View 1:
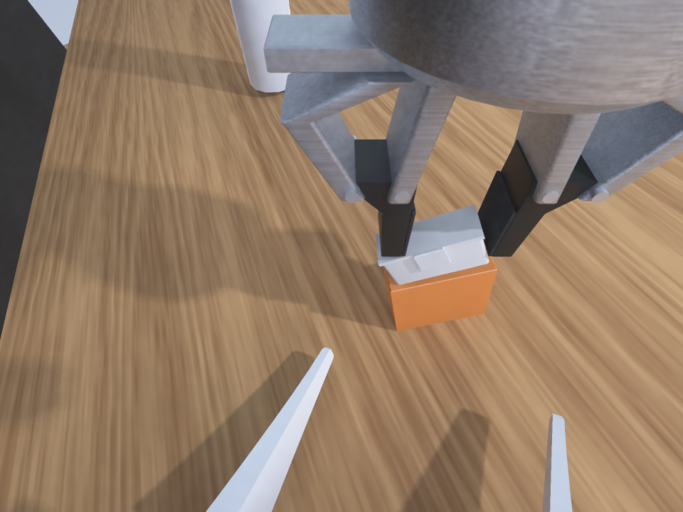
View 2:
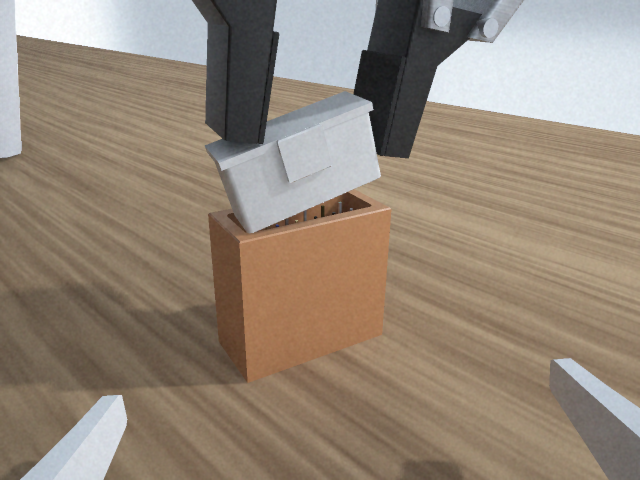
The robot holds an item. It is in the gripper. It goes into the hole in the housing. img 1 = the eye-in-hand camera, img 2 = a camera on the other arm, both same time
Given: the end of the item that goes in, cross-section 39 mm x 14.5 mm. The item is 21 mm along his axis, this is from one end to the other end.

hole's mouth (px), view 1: [436, 260]
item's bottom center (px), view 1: [438, 260]
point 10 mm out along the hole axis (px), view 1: [436, 247]
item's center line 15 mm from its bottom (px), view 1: [429, 242]
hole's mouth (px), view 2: [300, 210]
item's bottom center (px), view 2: [307, 195]
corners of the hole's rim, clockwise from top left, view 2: [224, 214], [345, 190], [373, 205], [246, 234]
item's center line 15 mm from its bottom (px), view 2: [292, 145]
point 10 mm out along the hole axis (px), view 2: [300, 175]
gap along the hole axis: 5.5 mm
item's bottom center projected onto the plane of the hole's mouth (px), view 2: [307, 214]
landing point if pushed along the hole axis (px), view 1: [438, 267]

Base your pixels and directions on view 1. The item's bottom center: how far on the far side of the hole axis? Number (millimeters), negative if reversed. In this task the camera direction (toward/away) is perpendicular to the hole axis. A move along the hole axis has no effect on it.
-3.8

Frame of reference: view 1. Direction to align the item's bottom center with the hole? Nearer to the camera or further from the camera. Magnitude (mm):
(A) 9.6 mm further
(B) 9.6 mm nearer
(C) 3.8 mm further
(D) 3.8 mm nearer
C

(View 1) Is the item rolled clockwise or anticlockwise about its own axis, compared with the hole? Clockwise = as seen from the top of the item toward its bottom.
clockwise

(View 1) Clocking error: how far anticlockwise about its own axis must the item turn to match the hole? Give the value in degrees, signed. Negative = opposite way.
7

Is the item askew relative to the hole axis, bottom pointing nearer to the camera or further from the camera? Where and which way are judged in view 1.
further

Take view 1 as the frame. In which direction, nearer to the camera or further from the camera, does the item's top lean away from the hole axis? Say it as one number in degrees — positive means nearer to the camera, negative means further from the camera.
4

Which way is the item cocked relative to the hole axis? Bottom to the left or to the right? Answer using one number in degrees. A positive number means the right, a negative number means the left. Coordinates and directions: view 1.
15

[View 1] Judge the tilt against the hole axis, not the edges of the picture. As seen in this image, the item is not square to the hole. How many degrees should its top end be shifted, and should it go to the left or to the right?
15 degrees, to the right

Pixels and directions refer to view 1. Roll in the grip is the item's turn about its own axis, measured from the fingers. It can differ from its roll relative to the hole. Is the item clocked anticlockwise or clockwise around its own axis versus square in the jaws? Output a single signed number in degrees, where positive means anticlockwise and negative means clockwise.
1
